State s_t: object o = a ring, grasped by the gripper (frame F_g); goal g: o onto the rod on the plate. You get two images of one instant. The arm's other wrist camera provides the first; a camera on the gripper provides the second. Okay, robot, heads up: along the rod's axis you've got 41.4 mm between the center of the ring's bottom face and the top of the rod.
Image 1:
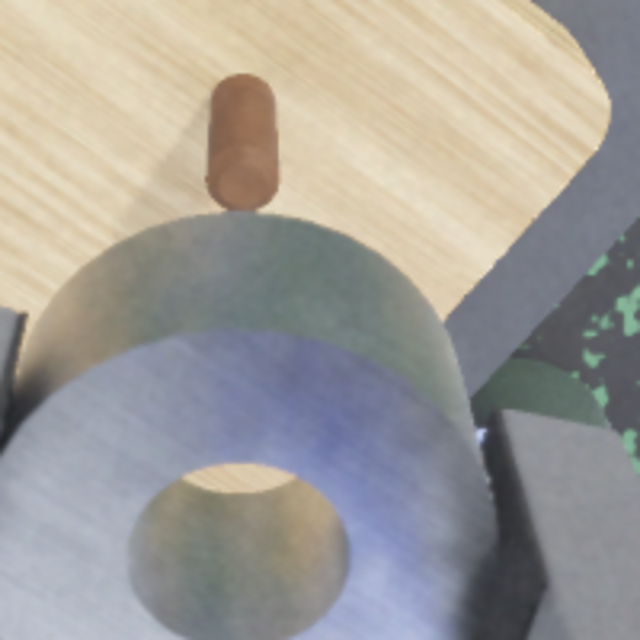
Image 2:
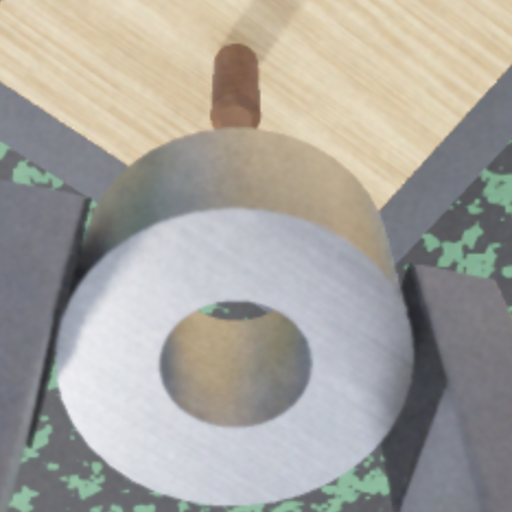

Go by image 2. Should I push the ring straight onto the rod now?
Yes. It's lined up and straight, so slide it straight on.
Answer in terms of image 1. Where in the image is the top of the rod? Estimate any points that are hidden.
(242, 185)
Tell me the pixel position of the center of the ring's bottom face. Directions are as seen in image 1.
(239, 412)
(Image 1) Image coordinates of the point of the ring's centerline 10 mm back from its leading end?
(239, 488)
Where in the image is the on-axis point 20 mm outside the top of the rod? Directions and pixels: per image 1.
(242, 275)
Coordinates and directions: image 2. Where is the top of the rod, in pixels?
(235, 120)
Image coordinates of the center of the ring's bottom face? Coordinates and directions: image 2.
(236, 265)
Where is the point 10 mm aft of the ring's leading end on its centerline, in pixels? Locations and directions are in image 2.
(236, 317)
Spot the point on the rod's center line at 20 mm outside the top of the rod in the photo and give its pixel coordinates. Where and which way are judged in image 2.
(235, 183)
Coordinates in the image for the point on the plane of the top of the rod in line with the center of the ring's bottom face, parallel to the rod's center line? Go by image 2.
(236, 115)
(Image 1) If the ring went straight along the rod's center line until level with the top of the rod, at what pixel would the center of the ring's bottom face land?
(241, 192)
